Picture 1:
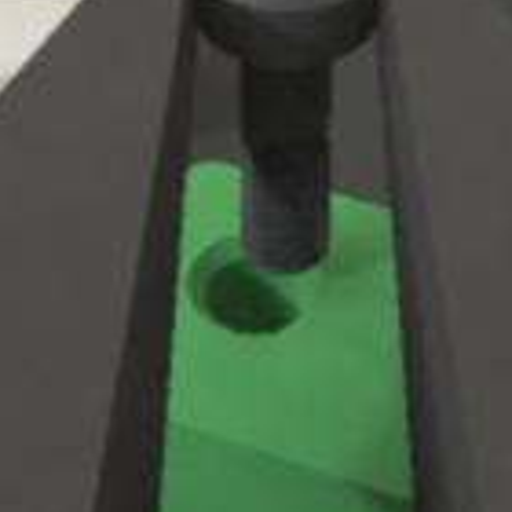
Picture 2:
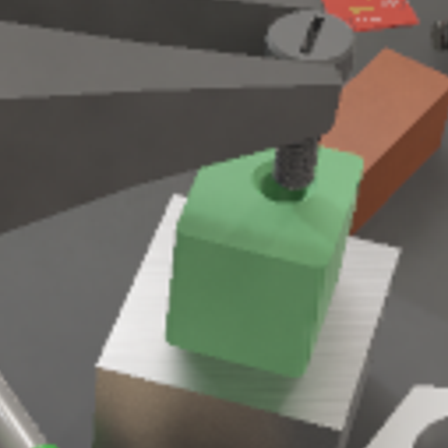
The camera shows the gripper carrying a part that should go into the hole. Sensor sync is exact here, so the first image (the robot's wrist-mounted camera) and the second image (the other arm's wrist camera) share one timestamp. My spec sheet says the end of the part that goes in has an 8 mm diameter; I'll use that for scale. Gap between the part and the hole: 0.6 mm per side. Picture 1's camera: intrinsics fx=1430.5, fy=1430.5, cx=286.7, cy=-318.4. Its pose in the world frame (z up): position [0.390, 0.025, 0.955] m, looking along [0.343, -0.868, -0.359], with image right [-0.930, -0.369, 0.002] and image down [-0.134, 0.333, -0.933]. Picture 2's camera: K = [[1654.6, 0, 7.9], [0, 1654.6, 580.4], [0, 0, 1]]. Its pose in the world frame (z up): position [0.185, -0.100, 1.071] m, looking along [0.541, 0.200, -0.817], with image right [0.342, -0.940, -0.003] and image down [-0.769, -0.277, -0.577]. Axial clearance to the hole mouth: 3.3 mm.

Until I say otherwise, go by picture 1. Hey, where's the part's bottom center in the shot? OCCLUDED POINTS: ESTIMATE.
(285,244)

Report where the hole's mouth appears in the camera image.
(256,281)

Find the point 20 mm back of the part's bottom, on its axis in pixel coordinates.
(286,59)

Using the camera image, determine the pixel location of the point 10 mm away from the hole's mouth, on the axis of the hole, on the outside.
(255,190)

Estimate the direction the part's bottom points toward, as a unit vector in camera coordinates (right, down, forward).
[-0.01, 0.92, 0.39]

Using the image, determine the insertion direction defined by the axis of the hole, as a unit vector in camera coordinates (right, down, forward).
[0.00, 0.93, 0.36]

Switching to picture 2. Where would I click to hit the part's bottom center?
(293,176)

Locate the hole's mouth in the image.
(284,181)

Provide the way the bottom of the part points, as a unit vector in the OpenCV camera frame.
[0.04, 0.57, 0.82]

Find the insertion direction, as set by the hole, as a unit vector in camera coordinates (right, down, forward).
[0.00, 0.58, 0.82]

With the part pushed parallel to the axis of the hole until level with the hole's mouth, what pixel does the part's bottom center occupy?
(291,190)

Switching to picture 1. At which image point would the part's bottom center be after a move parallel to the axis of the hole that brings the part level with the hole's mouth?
(285,273)

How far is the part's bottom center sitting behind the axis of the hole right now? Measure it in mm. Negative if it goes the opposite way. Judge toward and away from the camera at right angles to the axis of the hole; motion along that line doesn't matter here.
0.9

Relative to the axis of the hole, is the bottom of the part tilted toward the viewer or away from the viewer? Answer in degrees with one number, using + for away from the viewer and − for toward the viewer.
2

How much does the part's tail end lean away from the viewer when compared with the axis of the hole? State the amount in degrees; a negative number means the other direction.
-2

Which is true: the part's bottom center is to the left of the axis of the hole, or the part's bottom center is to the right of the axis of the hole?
Right

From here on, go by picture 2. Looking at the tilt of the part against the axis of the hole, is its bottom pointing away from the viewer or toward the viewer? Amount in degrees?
Away, 1 degree
